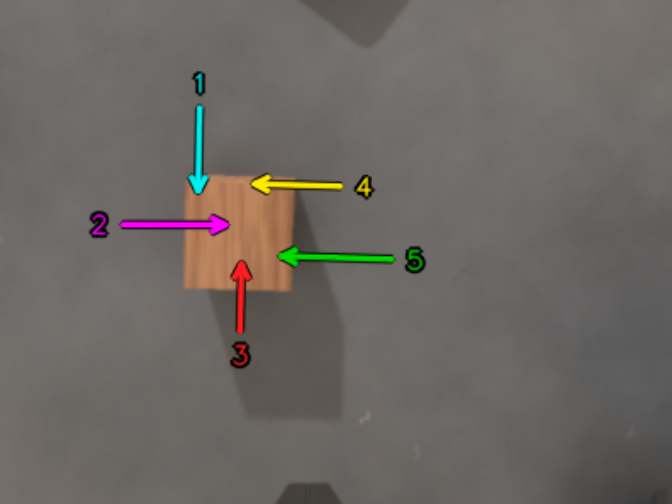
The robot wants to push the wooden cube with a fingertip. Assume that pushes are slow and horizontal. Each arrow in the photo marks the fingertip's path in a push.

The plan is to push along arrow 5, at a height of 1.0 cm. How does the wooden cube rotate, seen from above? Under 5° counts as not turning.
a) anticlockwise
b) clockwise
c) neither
b
